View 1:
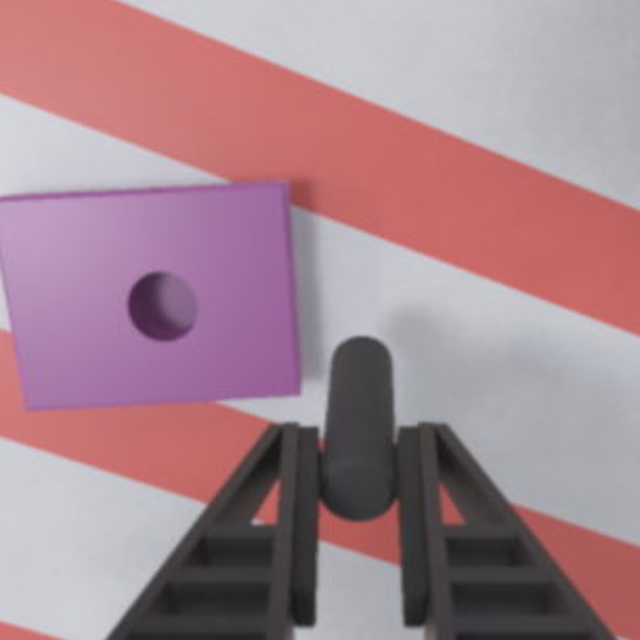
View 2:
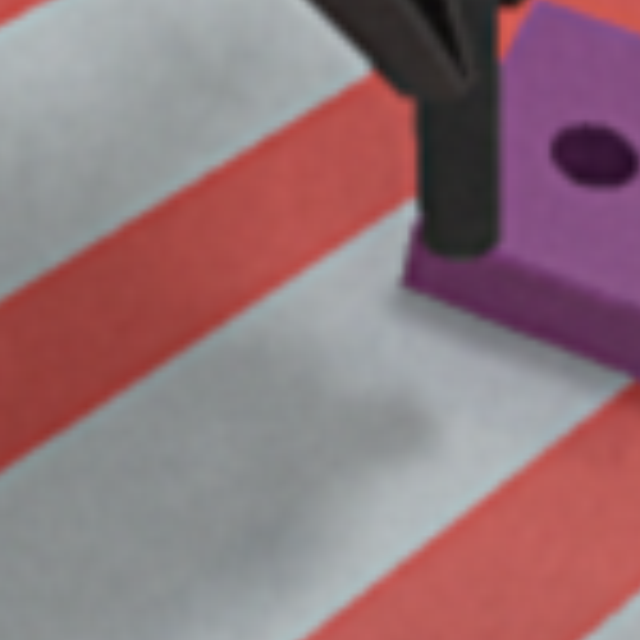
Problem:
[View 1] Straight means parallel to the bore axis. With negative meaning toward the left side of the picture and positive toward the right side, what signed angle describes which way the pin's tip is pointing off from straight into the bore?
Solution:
+3°
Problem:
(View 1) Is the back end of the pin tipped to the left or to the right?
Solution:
left
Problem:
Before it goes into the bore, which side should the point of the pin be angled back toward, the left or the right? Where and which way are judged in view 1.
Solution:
It should be angled back toward the left.
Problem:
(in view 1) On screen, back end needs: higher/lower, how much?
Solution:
Higher, 12°
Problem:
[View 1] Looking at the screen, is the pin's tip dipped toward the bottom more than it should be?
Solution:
No
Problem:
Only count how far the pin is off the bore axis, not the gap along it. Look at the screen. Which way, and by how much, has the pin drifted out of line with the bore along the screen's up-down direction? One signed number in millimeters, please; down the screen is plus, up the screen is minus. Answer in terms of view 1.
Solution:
+5 mm
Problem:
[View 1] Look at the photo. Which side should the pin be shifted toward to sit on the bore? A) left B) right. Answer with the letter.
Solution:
A
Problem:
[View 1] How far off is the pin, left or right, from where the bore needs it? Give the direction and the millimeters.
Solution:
26 mm right
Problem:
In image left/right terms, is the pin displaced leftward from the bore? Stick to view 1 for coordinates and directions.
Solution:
No
